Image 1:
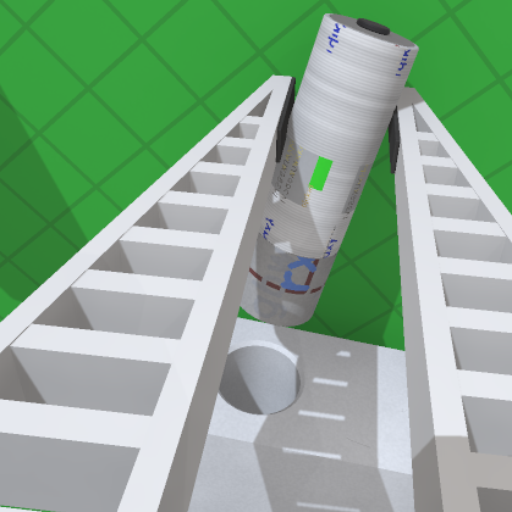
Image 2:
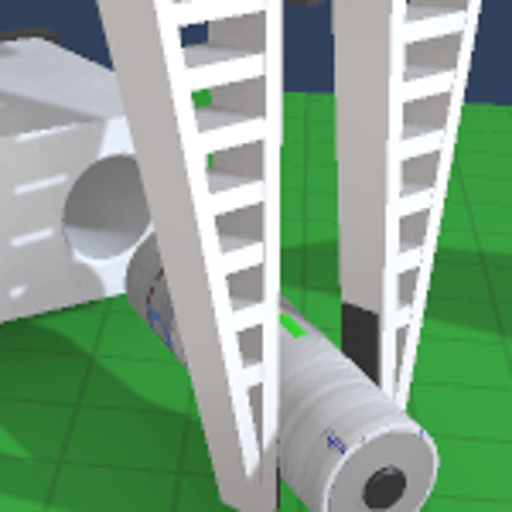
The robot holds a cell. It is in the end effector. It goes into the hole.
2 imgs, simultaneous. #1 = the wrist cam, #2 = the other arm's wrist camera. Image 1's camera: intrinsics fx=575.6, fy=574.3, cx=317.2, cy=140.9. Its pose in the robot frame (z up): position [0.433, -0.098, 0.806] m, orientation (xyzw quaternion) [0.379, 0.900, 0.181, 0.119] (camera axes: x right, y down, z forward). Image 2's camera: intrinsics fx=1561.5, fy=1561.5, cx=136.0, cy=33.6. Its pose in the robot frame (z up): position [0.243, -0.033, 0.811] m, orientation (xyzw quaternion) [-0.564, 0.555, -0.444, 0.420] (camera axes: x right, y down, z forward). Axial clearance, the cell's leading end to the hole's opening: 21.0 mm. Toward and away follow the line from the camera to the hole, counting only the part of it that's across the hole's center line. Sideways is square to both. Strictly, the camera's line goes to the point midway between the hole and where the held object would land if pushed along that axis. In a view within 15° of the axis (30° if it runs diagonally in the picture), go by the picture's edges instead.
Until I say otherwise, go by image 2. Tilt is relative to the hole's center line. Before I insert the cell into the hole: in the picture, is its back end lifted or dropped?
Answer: Dropped
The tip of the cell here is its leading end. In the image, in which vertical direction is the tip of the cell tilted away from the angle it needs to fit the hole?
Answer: Up
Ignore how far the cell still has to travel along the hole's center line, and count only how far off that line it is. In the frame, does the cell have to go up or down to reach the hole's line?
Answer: It has to go up in the frame.
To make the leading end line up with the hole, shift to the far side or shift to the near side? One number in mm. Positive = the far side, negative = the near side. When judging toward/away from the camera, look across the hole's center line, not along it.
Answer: -3.2
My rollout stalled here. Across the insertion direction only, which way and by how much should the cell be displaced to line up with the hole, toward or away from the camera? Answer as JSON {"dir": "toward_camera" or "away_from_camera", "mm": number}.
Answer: {"dir": "toward_camera", "mm": 3.2}
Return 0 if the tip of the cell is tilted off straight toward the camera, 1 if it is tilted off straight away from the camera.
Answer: 1
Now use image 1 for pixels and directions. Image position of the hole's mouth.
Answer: (259,375)
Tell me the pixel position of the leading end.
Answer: (273,298)
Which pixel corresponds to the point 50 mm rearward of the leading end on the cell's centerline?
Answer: (340,116)
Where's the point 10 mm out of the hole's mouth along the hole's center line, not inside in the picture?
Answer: (265,346)
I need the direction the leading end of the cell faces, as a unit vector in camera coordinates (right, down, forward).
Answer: [-0.32, 0.89, 0.32]
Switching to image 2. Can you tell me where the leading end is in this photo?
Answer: (174,270)
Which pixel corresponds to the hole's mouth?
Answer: (113,209)
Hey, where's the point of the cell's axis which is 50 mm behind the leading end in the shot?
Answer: (312,414)
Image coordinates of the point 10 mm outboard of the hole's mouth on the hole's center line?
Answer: (141,226)
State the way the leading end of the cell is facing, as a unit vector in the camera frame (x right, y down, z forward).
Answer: [-0.43, -0.34, 0.84]
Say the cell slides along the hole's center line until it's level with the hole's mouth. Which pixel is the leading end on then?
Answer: (114,233)
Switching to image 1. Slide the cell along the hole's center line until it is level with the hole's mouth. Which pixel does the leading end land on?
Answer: (261,359)
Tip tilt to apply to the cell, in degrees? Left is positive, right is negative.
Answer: -7.6°
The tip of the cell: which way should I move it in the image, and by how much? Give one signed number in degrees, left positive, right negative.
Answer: -7.6°
